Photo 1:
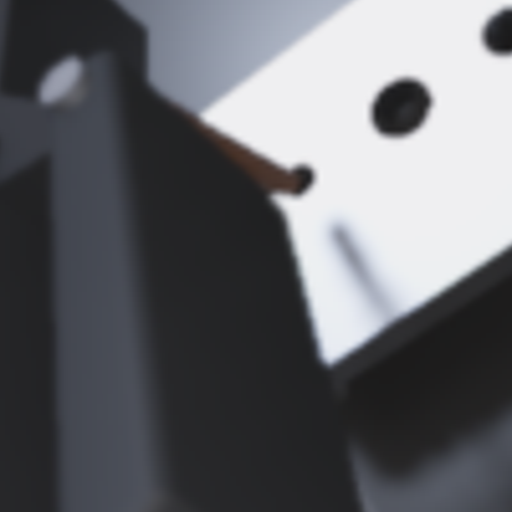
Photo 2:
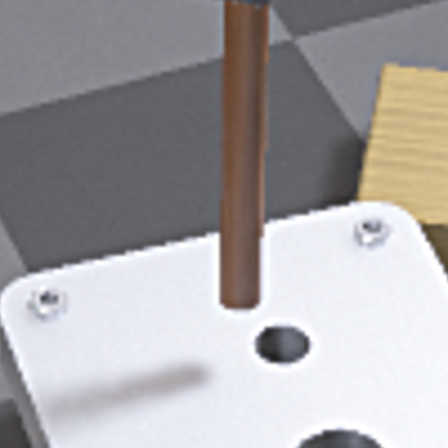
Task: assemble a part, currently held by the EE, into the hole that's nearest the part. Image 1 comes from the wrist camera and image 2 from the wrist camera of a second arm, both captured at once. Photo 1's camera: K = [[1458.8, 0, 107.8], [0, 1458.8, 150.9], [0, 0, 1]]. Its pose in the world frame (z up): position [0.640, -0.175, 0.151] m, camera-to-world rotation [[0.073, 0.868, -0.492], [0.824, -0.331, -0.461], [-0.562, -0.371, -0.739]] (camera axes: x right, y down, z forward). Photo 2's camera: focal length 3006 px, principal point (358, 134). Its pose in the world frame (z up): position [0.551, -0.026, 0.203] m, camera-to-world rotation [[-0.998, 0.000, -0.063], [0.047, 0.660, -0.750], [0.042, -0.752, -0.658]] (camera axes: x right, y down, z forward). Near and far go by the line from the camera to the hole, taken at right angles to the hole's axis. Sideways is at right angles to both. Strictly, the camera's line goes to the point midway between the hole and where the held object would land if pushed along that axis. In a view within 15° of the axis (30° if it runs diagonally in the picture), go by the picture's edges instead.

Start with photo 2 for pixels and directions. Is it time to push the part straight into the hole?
Not yet. Tilt the part's tail end 6.5 degrees to the near side, pivoting on its tip. Shift the part 5 mm right and 2 mm to the far side. Then guide it straight in.
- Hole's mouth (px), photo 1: (298, 180)
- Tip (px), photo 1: (286, 183)
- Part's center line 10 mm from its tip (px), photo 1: (244, 160)
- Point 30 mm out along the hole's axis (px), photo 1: (194, 100)
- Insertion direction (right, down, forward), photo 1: [0.56, 0.37, 0.74]
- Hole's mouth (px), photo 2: (282, 344)
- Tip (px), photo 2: (240, 298)
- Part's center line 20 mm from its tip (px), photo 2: (243, 143)
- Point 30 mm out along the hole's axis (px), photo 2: (289, 134)
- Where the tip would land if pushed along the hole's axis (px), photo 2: (239, 356)
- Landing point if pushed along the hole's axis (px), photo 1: (313, 204)

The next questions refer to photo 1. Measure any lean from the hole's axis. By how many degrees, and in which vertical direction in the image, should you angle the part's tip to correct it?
5.0° down

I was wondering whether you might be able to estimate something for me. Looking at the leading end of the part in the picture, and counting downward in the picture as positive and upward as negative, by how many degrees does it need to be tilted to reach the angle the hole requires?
+5.0°
